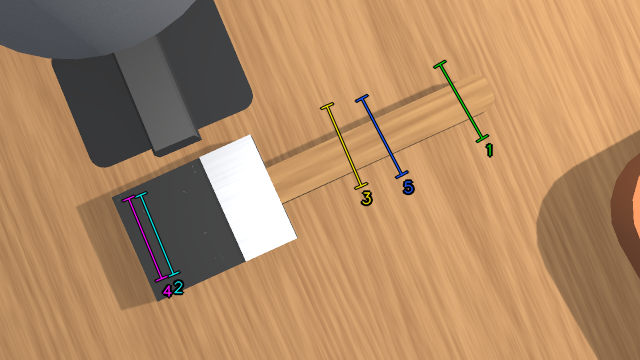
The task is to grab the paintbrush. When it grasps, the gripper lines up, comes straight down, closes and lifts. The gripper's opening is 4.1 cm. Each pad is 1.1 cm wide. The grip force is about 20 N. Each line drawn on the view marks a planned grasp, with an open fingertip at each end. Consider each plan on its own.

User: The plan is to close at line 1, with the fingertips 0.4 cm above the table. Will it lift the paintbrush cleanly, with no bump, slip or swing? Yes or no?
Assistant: Yes

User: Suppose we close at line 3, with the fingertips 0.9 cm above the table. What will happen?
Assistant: It's held firmly, and lifts cleanly.

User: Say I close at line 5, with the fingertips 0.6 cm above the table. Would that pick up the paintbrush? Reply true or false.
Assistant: true
